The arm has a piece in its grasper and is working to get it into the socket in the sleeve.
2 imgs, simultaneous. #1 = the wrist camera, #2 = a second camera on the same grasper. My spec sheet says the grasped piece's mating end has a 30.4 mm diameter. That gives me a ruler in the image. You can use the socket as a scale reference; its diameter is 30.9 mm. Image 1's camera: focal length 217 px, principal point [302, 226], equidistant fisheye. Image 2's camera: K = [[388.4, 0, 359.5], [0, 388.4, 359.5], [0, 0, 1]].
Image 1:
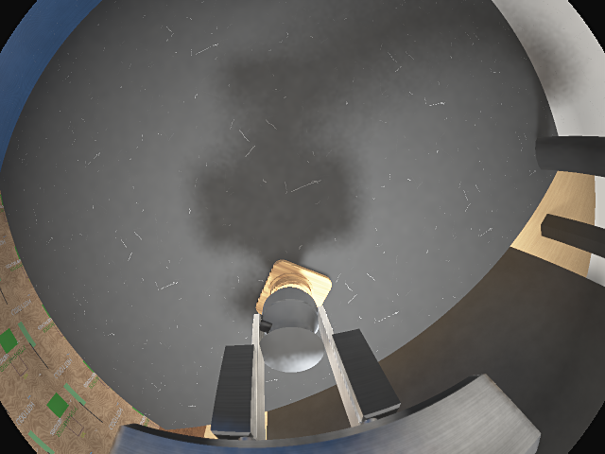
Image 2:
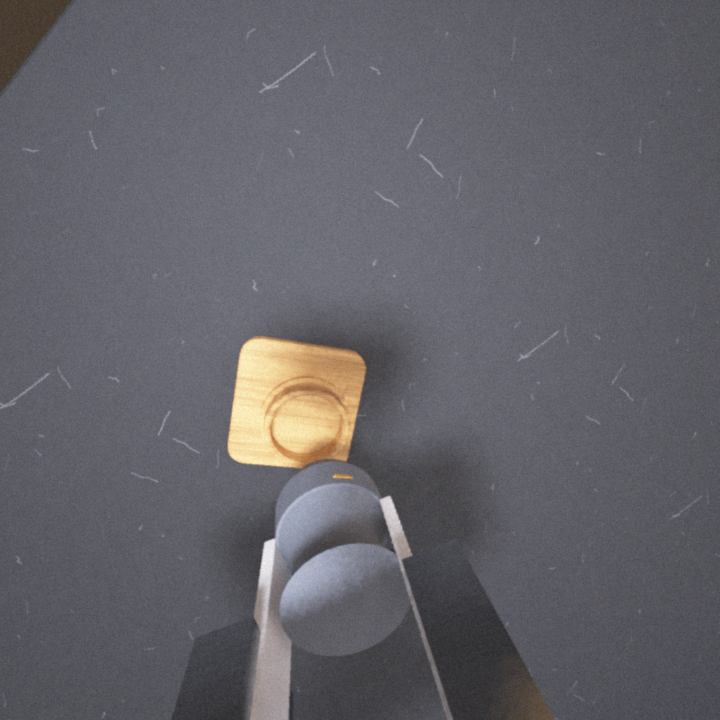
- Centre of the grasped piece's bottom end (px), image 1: [289, 304]
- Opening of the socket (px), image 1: [291, 300]
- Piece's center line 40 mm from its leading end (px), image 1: [291, 342]
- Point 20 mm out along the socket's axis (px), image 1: [292, 313]
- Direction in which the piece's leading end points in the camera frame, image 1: [-0.06, -0.21, 0.98]
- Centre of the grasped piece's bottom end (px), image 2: [325, 494]
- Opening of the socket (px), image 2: [307, 430]
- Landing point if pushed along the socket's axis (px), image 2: [318, 456]
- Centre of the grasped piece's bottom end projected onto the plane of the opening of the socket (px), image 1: [288, 286]
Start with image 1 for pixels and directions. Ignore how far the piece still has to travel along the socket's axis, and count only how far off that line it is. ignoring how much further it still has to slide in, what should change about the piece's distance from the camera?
make it farther
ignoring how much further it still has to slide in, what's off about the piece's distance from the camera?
it's too close
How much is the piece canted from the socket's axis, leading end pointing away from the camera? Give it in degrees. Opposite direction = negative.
0
